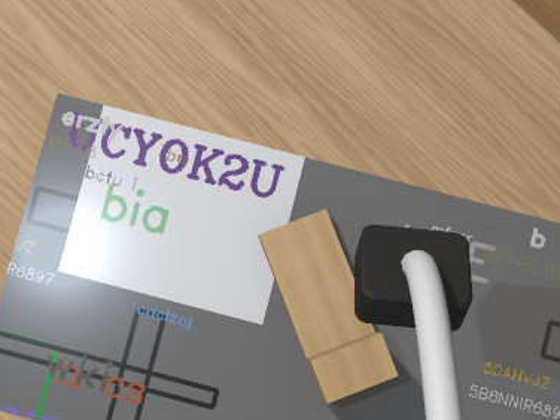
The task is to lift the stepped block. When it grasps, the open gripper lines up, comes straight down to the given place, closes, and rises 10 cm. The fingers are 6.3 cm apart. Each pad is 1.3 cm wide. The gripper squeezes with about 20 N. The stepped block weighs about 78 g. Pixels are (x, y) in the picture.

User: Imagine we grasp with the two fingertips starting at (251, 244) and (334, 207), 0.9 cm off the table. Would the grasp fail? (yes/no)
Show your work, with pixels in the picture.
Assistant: Way in: clear.
The fingers overlap it by 0.5 cm from their tips.
Width at the pads: 5.0 cm
Once gripped, the pads press on it head-on.
Weight: about 78 g
Center of mass: (333, 325), 7.4 cm horizontally from the middle of where it's gripped
The pads can hold that.
Answer: no
